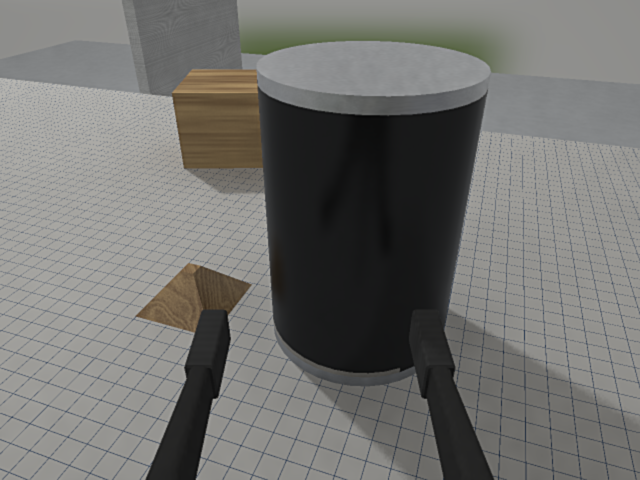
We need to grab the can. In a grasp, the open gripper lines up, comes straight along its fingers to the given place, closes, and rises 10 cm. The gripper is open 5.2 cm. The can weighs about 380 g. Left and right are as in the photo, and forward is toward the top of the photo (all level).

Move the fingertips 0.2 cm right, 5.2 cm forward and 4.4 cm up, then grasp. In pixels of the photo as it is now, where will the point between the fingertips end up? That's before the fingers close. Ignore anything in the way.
(326, 118)

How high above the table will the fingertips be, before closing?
9.4 cm

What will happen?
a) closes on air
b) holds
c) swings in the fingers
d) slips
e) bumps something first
e
